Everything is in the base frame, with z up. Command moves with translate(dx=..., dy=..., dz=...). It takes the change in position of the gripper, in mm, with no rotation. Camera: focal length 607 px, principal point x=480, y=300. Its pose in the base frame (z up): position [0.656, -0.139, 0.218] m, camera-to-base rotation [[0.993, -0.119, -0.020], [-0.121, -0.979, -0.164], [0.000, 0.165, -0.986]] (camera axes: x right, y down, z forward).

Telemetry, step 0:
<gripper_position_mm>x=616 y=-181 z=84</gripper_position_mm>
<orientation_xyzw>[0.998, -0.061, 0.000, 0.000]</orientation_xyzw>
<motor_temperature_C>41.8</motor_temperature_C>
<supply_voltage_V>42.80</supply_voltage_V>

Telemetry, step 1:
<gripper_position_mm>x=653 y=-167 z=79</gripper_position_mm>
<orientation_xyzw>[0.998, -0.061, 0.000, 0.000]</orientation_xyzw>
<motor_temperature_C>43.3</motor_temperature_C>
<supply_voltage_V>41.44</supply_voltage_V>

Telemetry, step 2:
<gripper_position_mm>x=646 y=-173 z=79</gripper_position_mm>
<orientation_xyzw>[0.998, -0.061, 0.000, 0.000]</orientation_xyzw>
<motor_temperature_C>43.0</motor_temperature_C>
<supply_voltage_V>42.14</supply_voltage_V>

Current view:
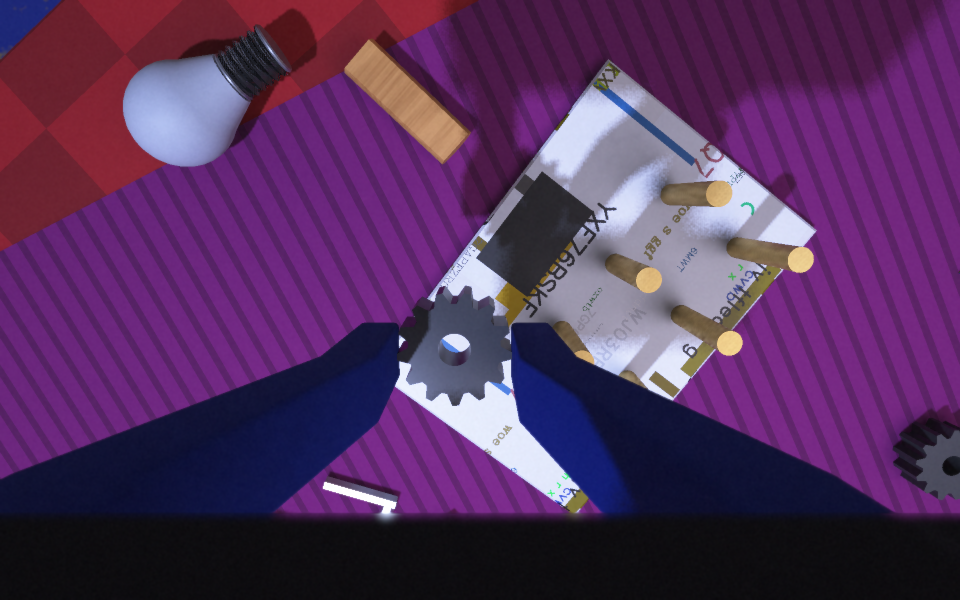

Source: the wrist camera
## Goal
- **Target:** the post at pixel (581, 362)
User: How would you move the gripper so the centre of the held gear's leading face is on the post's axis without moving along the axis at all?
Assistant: translate(dx=33, dy=-17, dz=0)

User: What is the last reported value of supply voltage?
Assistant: 42.14 V
